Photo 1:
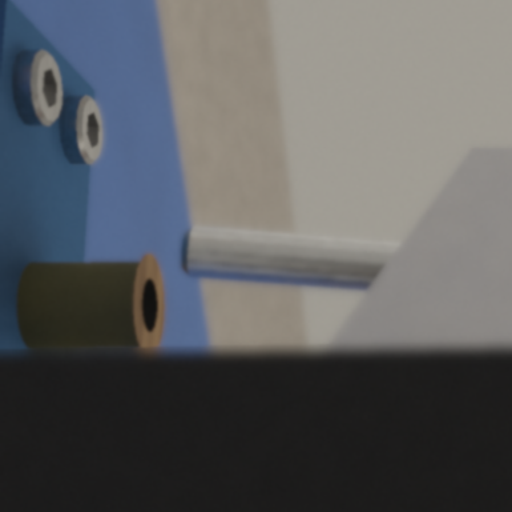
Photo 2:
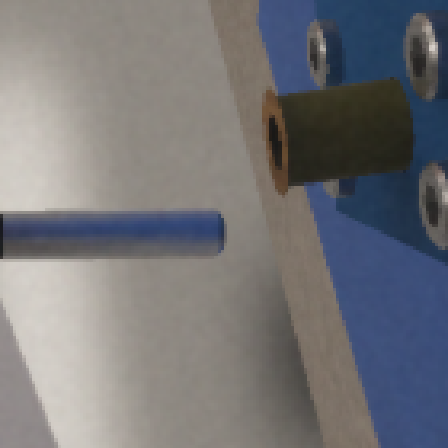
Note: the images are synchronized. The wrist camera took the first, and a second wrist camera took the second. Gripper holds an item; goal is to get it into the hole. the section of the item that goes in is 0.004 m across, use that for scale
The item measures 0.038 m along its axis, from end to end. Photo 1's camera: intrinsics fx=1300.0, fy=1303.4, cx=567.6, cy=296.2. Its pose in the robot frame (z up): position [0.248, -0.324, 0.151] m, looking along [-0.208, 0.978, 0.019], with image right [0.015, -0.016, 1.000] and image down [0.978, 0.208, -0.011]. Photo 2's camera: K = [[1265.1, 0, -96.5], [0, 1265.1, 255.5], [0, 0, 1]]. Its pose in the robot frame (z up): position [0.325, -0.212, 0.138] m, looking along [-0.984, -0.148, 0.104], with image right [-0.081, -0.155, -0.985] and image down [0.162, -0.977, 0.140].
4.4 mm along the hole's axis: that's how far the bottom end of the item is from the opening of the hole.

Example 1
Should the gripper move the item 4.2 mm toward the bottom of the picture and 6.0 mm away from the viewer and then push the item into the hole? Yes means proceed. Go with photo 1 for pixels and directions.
No. Tilt the item's back end 5 degrees toward the top of the picture and 7 degrees toward the viewer, pivoting on its tip. Then make that move, and push it straight in.
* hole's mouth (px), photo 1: (149, 305)
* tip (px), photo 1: (183, 250)
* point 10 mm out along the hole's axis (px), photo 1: (275, 303)
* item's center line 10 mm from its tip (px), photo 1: (319, 261)
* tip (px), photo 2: (221, 233)
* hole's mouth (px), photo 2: (276, 142)
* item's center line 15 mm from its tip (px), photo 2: (32, 235)
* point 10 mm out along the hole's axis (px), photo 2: (144, 161)
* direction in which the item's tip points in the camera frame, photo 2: [1.00, -0.01, -0.02]
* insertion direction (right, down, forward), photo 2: [0.98, -0.14, -0.10]
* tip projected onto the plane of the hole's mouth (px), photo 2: (278, 225)
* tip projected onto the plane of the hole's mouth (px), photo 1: (124, 251)
